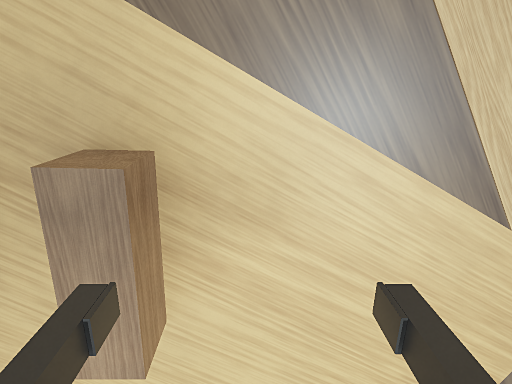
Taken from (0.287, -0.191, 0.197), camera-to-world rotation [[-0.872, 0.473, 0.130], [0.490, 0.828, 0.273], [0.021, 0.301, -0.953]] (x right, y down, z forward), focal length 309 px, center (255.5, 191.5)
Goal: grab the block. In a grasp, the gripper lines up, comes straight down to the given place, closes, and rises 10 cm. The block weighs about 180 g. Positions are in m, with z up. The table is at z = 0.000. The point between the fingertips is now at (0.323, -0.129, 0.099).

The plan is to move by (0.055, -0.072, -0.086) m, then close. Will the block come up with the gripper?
Yes

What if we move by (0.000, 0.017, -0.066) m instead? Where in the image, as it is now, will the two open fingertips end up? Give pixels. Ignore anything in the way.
(181, 249) and (342, 250)

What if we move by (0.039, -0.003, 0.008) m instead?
(16, 352) and (280, 350)

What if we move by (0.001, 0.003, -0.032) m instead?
(147, 260) and (347, 260)

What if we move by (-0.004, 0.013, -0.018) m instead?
(161, 291) and (378, 291)
